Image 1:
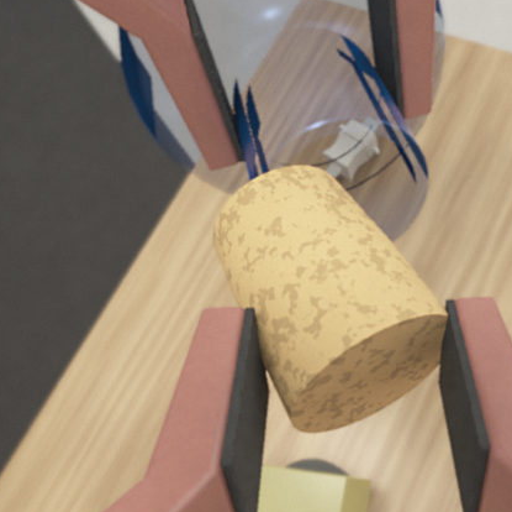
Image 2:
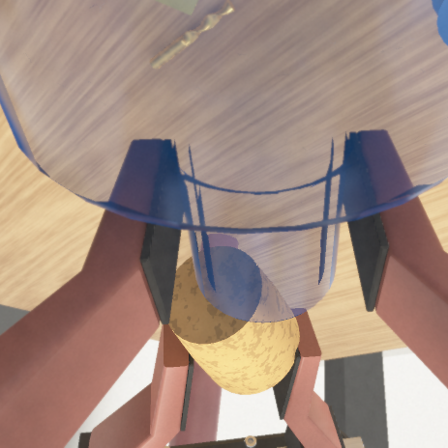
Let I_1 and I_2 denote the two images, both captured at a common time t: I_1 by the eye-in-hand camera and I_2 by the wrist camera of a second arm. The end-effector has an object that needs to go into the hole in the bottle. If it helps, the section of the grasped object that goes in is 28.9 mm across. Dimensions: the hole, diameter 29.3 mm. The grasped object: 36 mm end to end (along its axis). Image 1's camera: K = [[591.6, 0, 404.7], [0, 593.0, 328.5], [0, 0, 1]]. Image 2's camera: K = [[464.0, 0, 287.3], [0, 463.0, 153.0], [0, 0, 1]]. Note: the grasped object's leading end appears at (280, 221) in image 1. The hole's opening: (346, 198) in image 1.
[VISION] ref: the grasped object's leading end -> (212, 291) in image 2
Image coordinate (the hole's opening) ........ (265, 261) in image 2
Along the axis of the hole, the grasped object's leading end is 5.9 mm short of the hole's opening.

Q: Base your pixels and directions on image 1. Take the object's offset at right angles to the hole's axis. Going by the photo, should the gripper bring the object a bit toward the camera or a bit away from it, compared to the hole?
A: A bit away from the camera, 4.4 mm.
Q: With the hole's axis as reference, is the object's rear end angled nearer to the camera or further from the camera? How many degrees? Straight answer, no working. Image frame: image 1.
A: 12° further
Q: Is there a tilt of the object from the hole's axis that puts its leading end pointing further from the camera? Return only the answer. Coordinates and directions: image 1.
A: no
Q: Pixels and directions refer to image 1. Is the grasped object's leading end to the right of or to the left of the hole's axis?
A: left
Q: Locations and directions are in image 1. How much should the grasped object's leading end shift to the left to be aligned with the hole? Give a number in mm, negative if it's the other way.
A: -13.4
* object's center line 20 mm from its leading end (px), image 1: (330, 301)
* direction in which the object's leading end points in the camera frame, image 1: [-0.52, -0.76, 0.40]
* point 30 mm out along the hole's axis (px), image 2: (268, 330)
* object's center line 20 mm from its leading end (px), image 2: (235, 321)
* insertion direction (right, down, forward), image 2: [0.00, -0.80, -0.60]
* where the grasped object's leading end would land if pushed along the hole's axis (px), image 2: (210, 276)
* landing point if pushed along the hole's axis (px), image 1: (274, 201)
